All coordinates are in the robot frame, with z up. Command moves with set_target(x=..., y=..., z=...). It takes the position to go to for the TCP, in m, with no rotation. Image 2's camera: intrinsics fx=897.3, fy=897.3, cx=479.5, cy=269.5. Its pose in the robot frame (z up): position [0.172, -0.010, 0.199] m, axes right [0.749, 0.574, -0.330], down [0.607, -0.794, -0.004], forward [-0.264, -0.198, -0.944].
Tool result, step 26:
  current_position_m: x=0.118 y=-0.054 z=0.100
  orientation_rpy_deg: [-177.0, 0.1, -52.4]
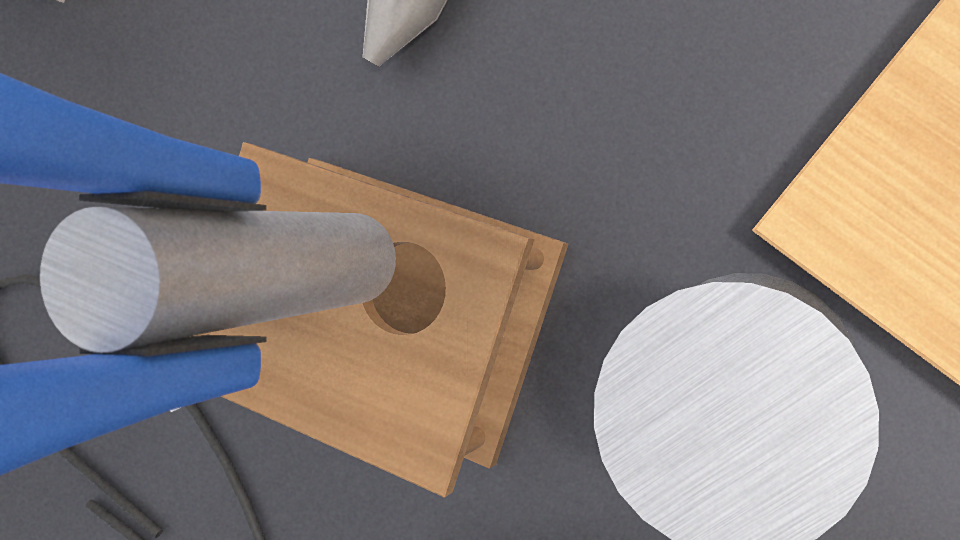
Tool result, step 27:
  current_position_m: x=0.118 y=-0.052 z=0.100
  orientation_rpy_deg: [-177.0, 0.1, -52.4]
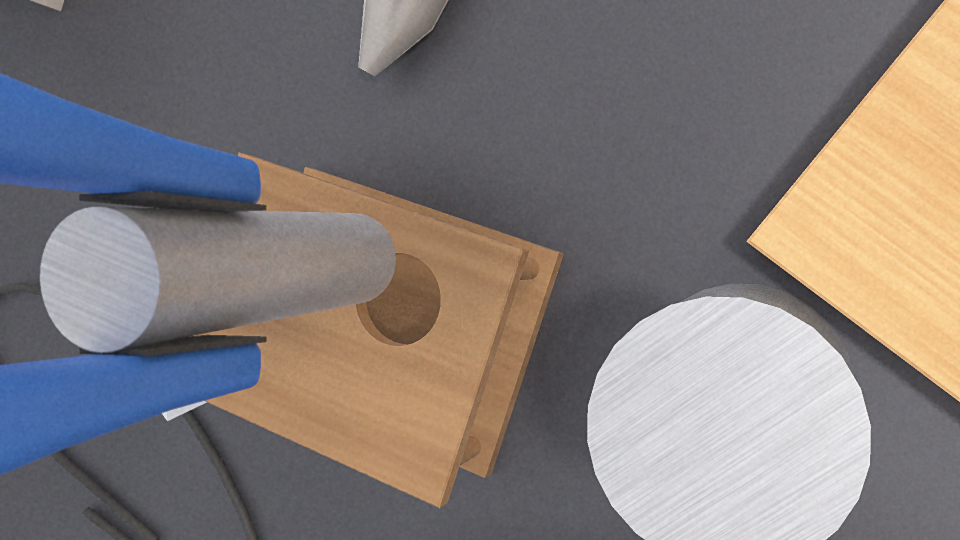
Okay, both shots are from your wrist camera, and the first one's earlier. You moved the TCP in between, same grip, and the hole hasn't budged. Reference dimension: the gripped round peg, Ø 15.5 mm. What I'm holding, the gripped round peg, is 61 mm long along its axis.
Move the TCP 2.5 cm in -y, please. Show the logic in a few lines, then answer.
Now at x=0.118 y=-0.052 z=0.100
Move by x=0.000 y=-0.025 z=0.000
x: 0.118 + 0.000 = 0.118
y: -0.052 - 0.025 = -0.077
z: 0.100 + 0.000 = 0.100
So: set_target(x=0.118, y=-0.077, z=0.100)
